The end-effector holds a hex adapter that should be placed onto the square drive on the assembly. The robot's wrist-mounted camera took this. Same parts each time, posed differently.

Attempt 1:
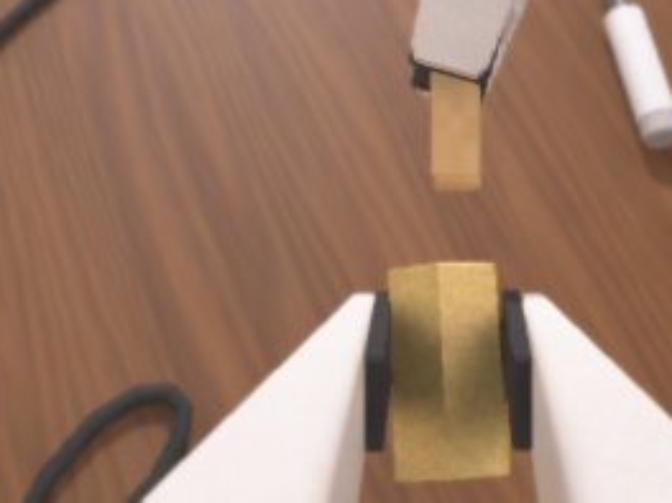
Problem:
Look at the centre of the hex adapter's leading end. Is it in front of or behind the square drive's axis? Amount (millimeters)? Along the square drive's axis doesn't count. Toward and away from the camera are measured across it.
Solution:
behind, 1.0 mm
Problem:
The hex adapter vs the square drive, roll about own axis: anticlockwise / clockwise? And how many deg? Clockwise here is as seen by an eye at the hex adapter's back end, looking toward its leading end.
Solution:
anticlockwise, 6°
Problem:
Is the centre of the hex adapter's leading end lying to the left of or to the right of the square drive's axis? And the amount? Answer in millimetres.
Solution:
left, 1.5 mm
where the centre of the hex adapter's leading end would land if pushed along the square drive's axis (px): (444, 188)

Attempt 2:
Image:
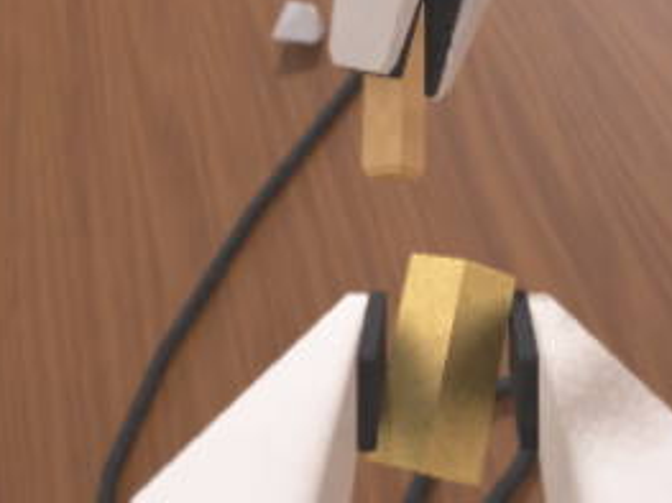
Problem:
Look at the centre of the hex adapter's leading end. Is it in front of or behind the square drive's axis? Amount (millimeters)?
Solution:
in front, 7.0 mm
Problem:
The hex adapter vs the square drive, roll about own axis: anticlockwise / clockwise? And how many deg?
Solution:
clockwise, 30°
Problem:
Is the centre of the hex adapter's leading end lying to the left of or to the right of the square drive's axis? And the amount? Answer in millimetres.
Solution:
right, 9.2 mm
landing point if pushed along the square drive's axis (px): (462, 165)

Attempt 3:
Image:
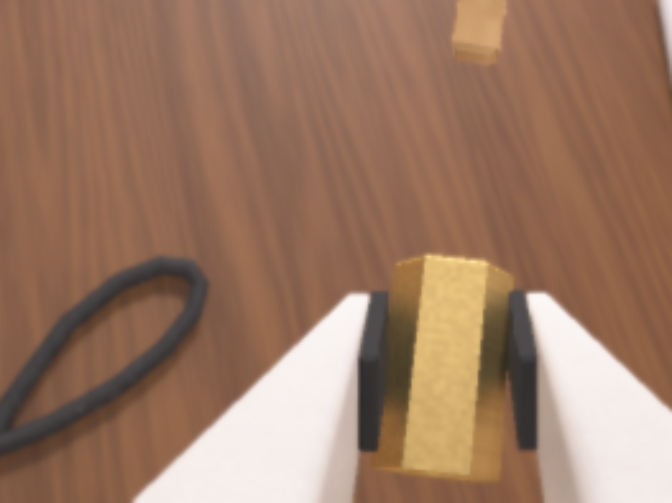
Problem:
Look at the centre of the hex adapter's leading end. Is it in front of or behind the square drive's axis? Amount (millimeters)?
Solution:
0.0 mm
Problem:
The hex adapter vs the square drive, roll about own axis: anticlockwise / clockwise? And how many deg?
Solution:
anticlockwise, 29°
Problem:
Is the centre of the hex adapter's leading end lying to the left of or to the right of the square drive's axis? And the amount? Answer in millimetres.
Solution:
right, 1.5 mm
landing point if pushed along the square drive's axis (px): (485, 59)

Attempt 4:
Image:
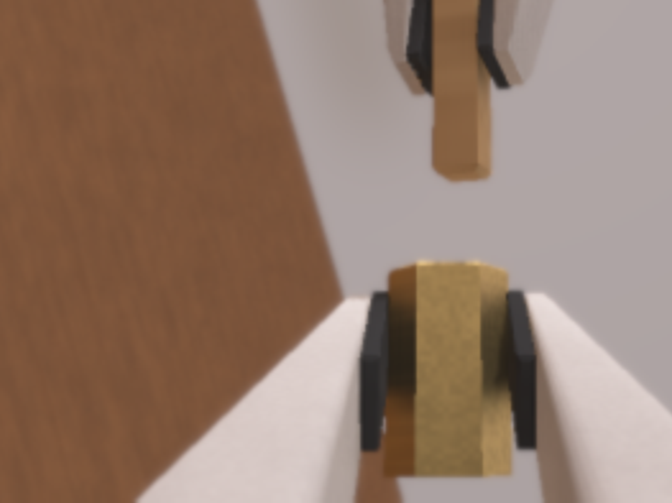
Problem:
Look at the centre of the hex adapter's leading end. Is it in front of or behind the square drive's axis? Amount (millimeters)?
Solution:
behind, 0.7 mm
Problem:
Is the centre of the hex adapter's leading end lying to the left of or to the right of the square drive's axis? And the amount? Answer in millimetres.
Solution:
left, 1.9 mm
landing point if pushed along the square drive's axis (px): (447, 178)

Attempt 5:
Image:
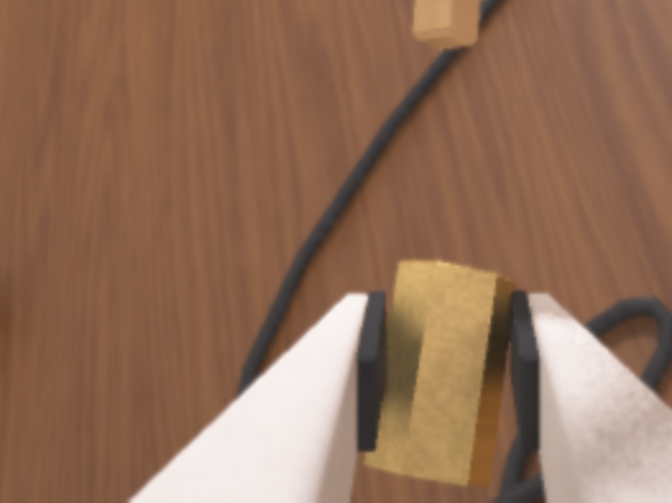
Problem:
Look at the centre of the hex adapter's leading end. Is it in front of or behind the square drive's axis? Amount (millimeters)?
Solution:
behind, 4.5 mm
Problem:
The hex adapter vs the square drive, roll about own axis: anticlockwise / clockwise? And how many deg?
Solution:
clockwise, 15°
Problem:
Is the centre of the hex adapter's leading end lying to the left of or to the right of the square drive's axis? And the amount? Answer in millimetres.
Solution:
right, 3.5 mm
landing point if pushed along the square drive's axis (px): (470, 53)

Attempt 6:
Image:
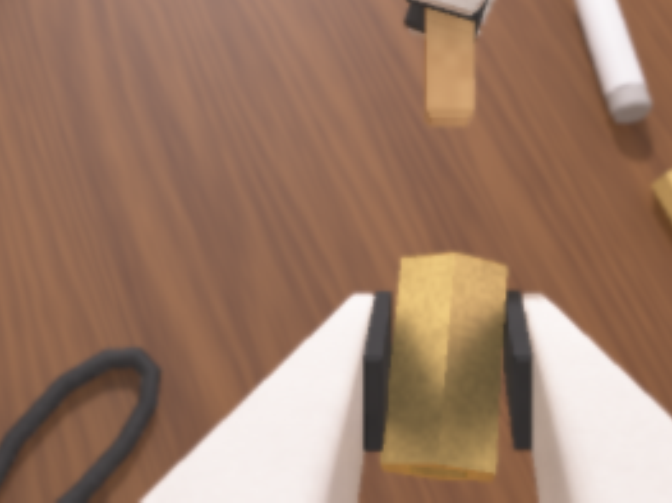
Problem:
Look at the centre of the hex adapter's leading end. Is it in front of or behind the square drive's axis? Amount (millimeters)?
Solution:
behind, 4.3 mm
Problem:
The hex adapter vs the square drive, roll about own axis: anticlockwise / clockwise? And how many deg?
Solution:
anticlockwise, 2°
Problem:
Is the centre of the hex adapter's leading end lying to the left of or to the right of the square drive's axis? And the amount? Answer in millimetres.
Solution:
right, 0.6 mm
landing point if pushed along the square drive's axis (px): (453, 130)

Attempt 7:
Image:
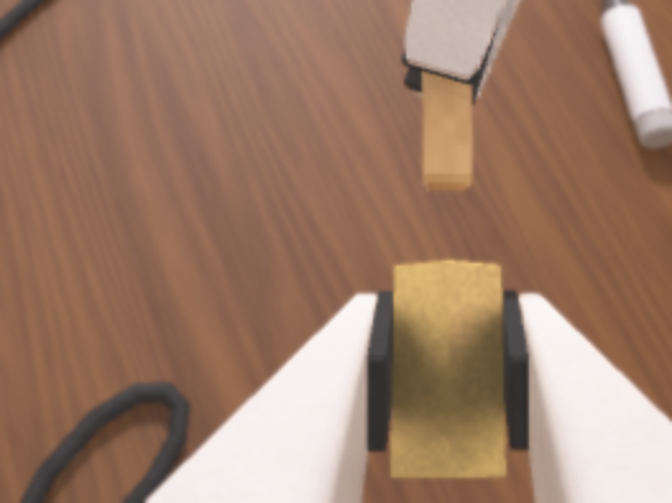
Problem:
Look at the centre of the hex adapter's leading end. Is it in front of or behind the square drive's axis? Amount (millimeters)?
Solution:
0.0 mm
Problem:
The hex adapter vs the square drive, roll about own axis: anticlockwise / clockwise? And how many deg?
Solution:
0°
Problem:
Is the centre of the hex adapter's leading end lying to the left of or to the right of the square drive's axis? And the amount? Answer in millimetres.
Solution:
0.0 mm
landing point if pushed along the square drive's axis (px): (447, 186)

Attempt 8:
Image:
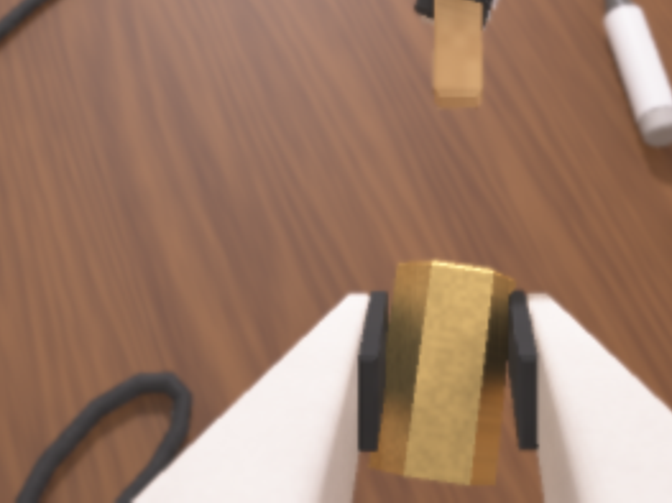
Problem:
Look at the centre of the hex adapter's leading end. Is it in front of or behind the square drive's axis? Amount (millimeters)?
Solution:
behind, 3.8 mm
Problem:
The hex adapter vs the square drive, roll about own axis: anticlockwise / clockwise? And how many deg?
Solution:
anticlockwise, 24°
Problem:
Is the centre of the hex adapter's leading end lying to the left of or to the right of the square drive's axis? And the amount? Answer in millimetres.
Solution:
left, 0.3 mm
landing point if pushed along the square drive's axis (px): (456, 111)
